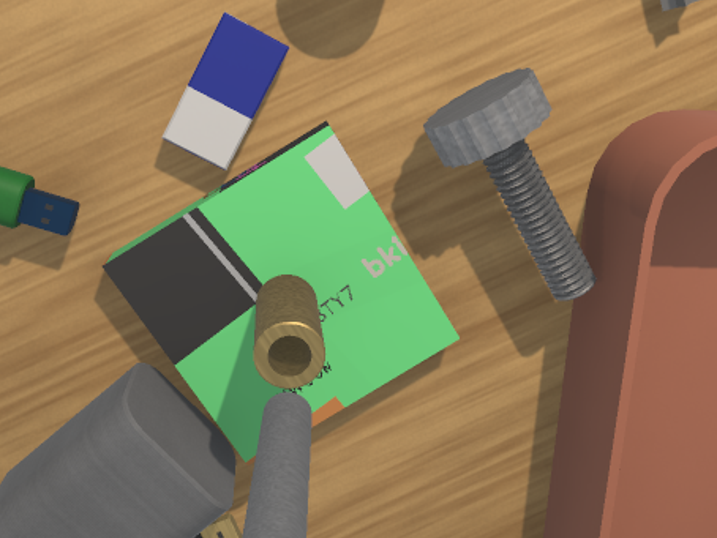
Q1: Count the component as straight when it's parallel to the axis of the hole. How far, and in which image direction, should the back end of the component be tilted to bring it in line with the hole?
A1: 4° to the right
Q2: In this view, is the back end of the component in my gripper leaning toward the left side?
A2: Yes
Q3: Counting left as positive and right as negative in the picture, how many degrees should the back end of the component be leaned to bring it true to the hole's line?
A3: -4°
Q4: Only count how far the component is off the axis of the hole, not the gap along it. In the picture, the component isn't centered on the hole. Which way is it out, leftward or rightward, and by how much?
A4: Leftward, 1.0 mm
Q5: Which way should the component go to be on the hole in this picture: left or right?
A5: right
